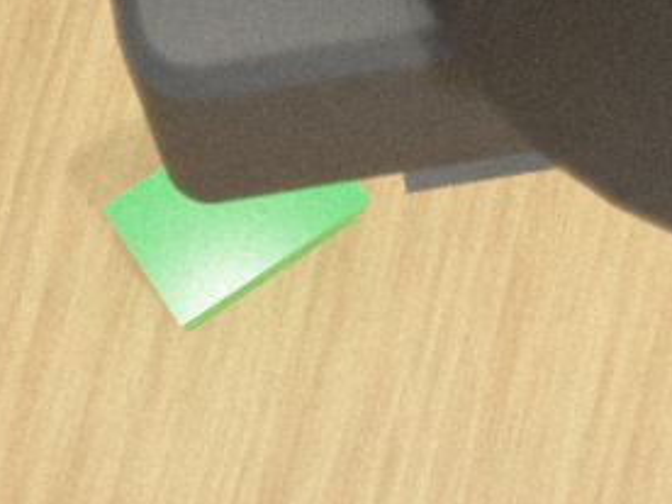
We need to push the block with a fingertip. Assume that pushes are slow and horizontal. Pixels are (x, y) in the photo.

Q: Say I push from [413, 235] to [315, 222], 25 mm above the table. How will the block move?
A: It slides, and turns counterclockwise by about 15° (seen from above).
